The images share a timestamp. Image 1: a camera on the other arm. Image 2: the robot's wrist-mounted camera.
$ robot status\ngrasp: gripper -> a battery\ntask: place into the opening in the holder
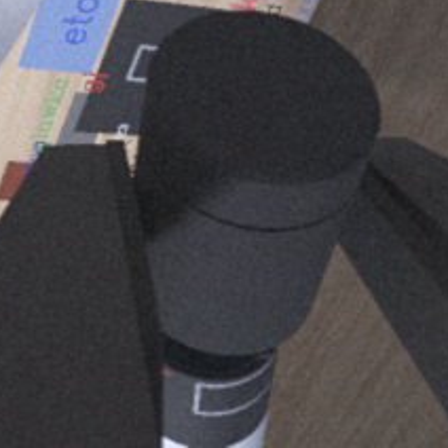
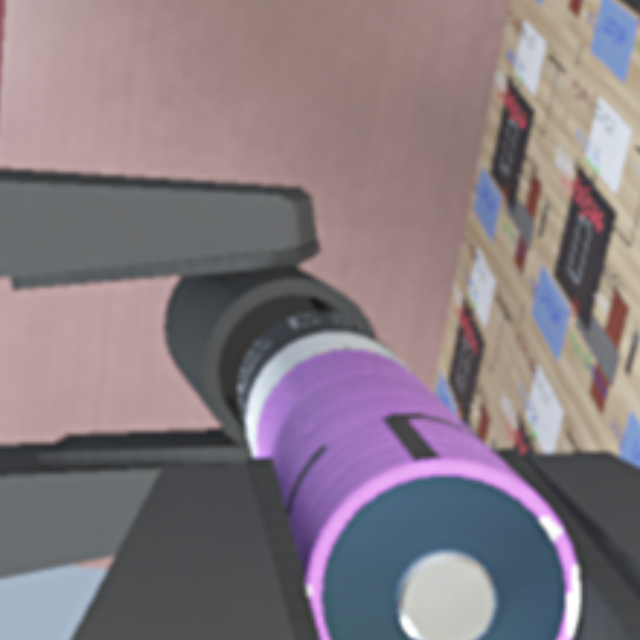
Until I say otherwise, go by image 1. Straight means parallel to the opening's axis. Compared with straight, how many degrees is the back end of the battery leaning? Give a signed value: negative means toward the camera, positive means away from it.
-7°

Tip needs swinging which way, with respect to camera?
Toward the camera.

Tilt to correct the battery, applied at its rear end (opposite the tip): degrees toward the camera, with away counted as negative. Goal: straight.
-7°

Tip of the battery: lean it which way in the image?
Right

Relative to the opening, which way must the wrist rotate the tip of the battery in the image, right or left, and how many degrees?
Right, 5 degrees

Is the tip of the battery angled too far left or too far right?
Too far left
